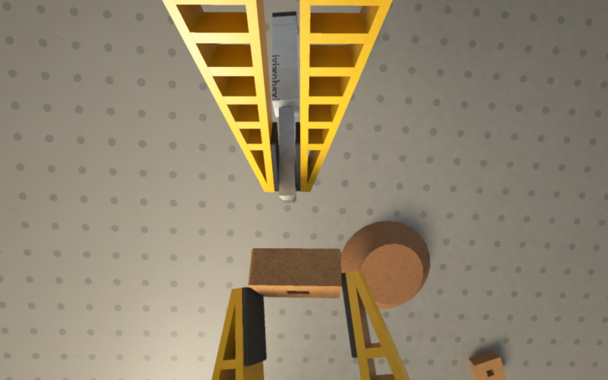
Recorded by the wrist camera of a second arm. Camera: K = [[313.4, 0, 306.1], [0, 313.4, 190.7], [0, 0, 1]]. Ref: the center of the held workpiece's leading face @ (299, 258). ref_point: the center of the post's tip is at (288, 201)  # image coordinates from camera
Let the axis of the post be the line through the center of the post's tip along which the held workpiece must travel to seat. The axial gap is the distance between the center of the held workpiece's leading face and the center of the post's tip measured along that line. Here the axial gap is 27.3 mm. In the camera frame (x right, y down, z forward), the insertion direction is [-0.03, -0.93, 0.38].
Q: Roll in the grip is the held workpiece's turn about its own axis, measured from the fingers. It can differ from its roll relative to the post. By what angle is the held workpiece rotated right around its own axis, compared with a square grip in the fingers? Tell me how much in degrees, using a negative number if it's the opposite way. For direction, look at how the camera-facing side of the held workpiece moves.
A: 13.8
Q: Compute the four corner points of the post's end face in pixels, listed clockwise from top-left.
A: (282, 200), (292, 199), (293, 203), (283, 203)
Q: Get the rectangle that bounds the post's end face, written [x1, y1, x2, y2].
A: [282, 199, 293, 203]
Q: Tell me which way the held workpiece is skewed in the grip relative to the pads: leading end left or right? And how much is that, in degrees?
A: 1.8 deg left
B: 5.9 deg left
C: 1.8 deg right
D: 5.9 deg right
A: D
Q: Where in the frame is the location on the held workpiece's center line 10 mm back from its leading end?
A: (298, 282)
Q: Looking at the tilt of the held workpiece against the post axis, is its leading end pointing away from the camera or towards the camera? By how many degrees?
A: 3.1 deg away
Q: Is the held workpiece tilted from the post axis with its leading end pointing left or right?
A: Right
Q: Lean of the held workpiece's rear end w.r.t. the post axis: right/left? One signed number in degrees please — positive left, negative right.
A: 3.4
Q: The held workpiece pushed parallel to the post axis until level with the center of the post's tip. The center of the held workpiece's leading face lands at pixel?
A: (298, 200)
